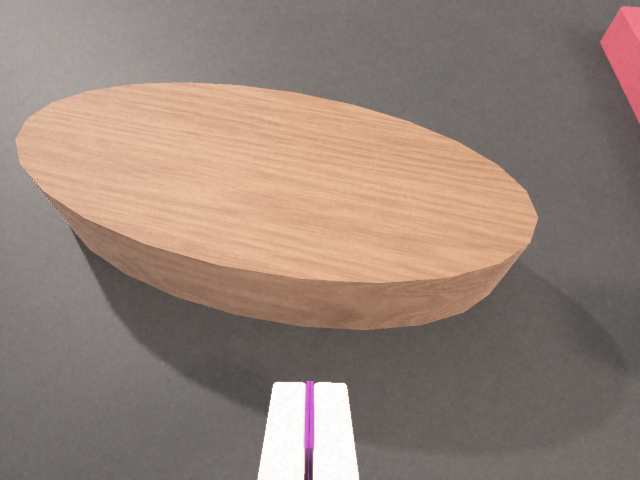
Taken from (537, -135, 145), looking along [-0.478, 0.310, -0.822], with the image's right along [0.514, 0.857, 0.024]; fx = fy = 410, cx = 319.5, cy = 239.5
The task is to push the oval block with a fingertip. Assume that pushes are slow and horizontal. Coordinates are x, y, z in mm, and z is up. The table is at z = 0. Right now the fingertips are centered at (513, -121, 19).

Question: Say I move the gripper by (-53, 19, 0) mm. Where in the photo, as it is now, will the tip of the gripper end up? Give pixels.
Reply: (283, 248)

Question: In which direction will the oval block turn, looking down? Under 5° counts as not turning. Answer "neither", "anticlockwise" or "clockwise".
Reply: neither
